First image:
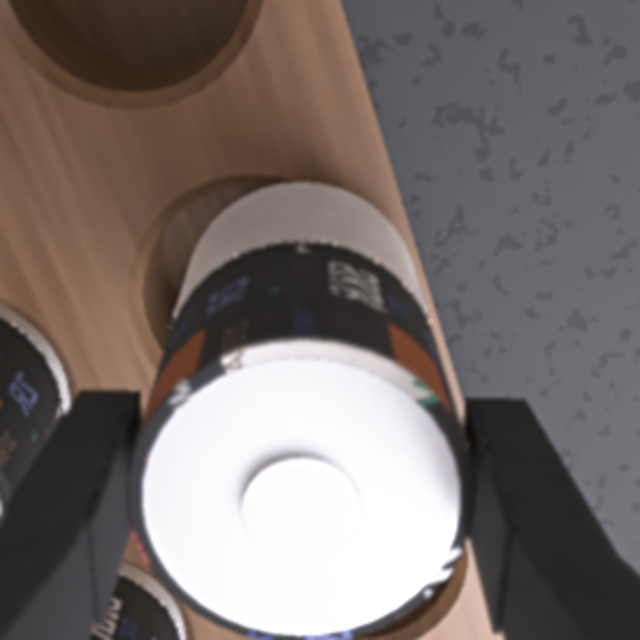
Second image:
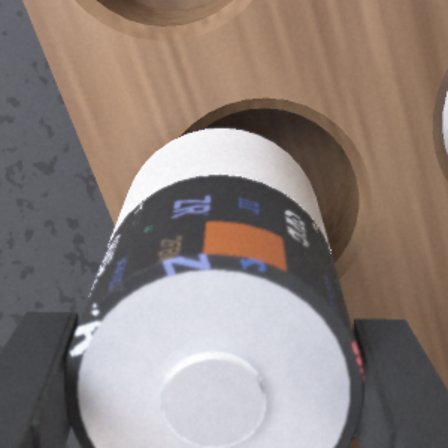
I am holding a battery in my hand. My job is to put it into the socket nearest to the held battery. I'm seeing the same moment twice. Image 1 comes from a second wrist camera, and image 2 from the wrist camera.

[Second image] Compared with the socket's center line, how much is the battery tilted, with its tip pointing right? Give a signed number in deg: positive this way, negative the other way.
0
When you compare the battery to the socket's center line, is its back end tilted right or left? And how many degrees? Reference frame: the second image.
0°
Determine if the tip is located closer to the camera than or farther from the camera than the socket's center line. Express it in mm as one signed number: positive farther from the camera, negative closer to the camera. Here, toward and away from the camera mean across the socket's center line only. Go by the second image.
1
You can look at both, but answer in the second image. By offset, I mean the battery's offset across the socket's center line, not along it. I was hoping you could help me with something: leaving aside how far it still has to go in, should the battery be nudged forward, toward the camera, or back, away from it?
forward
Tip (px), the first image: [301, 296]
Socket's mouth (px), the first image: [254, 301]
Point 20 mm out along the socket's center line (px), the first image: [247, 350]
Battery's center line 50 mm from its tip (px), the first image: [301, 452]
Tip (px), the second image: [221, 226]
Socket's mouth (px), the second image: [262, 210]
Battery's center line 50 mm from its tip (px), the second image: [215, 354]
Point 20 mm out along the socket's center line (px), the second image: [266, 249]
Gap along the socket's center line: 3 mm
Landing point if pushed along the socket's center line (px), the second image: [221, 220]
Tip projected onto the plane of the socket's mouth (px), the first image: [301, 289]
